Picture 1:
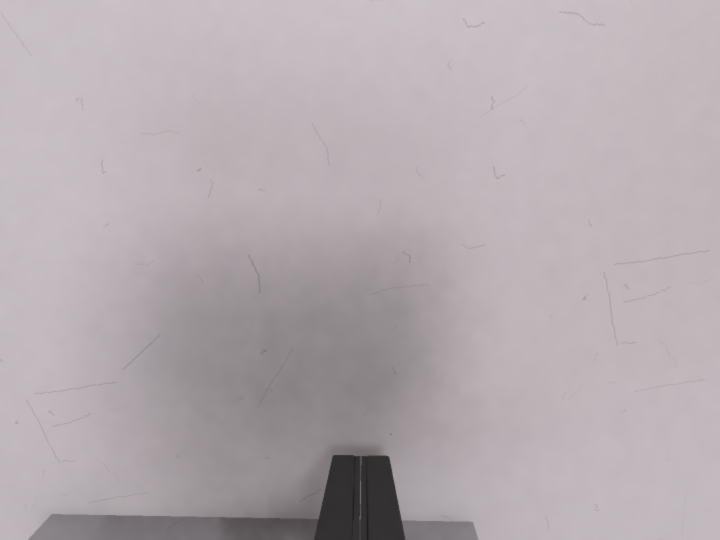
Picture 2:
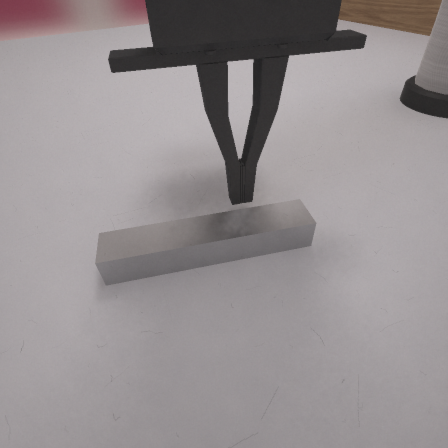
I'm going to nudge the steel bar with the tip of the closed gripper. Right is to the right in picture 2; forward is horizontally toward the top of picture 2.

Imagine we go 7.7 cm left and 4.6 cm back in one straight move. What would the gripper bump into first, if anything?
The steel bar
